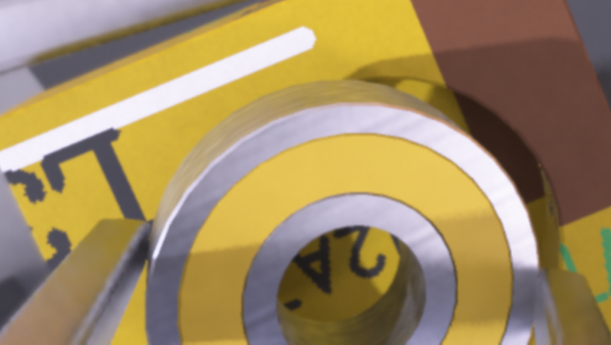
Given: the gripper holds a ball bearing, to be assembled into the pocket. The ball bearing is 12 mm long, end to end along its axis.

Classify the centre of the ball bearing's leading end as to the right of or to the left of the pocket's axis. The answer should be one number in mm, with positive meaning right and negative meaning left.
-6.2
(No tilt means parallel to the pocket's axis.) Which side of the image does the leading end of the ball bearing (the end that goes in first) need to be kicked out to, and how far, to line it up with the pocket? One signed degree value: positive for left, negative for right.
-12.7°
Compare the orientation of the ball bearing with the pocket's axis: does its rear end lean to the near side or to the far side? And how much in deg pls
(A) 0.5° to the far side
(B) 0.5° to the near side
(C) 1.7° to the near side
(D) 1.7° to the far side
C
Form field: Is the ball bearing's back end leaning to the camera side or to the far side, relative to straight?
The back end leans 1.7° to the camera side.
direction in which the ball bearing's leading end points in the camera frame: [-0.26, -0.10, 0.96]
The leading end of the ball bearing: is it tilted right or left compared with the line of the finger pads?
left
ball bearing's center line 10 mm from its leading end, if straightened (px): (325, 292)
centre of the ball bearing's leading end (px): (333, 256)
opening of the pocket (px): (390, 248)
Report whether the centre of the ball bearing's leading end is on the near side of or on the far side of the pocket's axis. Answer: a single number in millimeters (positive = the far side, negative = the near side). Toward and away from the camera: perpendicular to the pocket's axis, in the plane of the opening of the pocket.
-0.8
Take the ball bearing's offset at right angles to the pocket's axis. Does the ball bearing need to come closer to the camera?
No.
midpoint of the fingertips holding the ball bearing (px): (343, 263)
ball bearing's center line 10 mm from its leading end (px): (348, 290)
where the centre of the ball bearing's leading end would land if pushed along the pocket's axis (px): (337, 235)
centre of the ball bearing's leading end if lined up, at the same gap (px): (389, 269)
